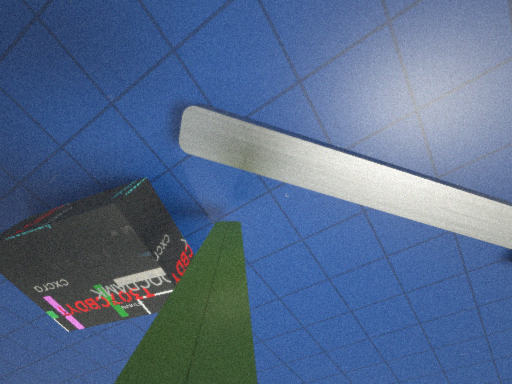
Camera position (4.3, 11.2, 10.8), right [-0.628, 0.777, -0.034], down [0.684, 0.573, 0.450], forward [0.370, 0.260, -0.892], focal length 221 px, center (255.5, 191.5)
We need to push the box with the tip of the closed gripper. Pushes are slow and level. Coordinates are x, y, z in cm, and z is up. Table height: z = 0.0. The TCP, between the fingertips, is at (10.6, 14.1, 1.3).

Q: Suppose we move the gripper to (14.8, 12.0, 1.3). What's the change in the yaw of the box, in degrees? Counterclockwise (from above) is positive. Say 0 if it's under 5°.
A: 0
